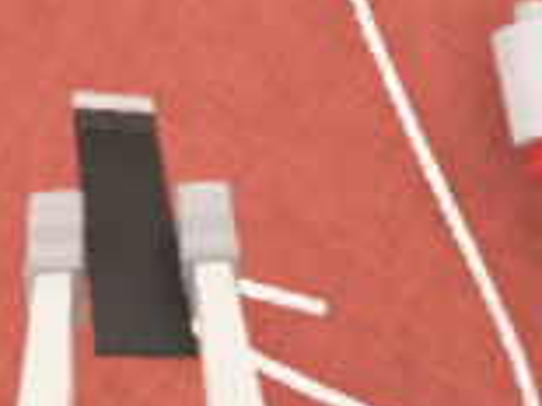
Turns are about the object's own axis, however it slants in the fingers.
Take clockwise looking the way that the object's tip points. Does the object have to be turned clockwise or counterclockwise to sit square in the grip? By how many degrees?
counterclockwise, 11 deg
